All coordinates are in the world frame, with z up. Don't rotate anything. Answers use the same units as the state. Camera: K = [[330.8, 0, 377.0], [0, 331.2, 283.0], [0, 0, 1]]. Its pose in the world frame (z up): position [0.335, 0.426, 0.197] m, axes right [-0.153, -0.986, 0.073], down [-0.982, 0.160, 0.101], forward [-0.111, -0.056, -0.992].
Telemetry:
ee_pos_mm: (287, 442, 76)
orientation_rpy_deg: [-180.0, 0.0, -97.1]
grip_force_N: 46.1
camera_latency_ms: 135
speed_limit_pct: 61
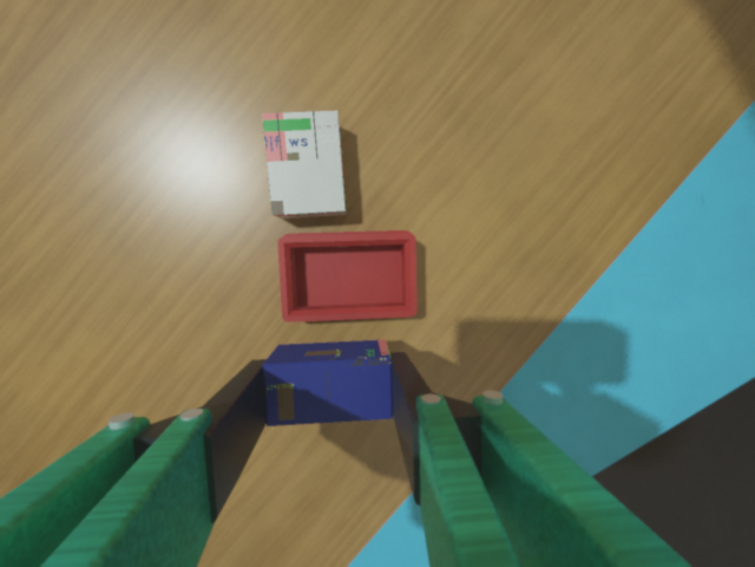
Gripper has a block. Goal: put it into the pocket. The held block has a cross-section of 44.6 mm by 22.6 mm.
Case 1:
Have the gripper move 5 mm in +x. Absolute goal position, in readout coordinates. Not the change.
(292, 442, 76)
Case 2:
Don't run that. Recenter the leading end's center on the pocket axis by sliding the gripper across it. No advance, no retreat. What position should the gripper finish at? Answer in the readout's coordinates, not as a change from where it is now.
(323, 429, 76)
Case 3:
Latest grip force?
46.1 N
